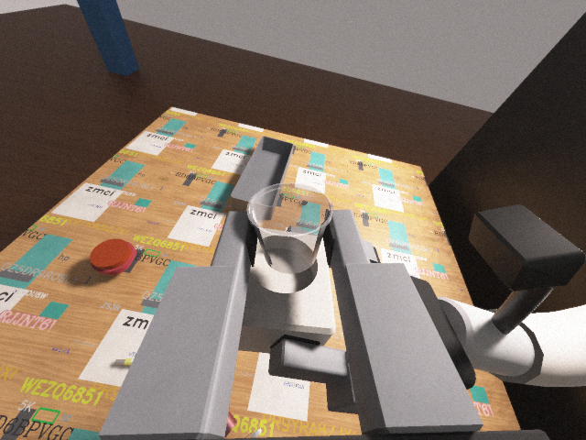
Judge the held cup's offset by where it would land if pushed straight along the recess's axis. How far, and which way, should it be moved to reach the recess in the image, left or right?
3 mm left
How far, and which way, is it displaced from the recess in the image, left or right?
3 mm right
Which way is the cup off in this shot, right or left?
It's off to the right.
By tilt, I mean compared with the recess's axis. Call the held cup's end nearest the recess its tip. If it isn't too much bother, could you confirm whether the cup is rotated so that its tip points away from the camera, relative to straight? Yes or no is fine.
Yes
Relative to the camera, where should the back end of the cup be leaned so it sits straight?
Away from the camera
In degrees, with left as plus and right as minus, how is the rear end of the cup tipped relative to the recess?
+10°
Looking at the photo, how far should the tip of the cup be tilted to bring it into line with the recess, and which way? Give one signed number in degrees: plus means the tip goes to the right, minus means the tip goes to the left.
-10°
